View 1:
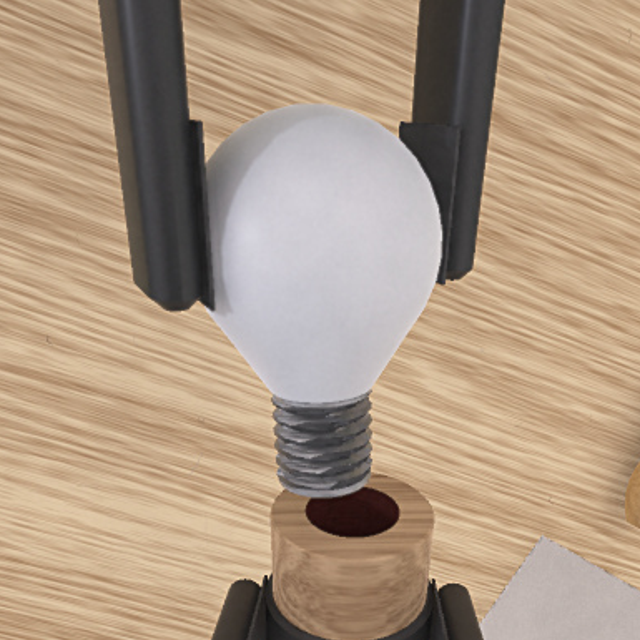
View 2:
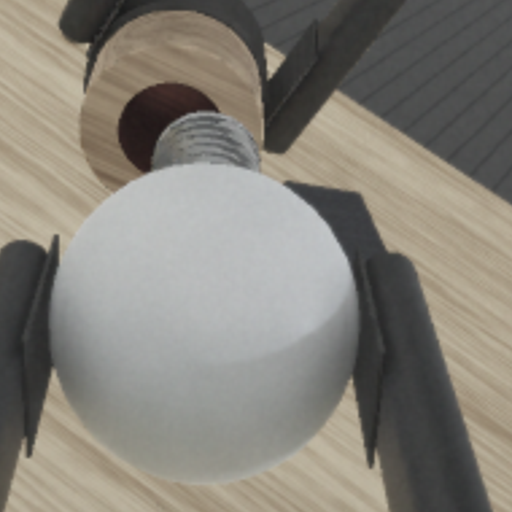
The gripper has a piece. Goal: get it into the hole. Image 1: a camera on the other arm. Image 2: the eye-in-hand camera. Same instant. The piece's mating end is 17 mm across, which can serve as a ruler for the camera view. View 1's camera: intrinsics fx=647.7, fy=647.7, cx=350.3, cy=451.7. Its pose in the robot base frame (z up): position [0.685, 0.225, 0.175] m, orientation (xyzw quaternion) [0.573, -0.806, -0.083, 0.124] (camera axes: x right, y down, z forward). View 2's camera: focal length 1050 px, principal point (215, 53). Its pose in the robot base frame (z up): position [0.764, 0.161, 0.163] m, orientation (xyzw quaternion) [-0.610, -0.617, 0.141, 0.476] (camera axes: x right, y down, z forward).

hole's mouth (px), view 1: (352, 510)
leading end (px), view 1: (324, 477)
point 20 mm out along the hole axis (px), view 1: (356, 412)
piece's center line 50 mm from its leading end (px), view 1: (311, 167)
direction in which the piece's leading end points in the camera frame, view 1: [0.02, 0.91, 0.41]
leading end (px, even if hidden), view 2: (206, 156)
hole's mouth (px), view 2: (171, 132)
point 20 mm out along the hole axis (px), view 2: (164, 189)
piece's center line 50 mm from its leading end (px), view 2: (203, 381)
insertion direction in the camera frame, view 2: [0.01, -0.35, 0.94]
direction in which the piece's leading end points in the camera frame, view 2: [0.00, -0.42, 0.91]
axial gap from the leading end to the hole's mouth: 9 mm
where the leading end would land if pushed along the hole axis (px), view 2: (207, 132)
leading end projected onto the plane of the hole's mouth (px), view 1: (324, 518)
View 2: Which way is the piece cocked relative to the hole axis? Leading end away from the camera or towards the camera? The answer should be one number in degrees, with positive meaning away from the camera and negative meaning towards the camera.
-5
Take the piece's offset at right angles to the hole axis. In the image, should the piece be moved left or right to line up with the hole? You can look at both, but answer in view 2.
Left
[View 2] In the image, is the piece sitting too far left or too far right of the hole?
Right
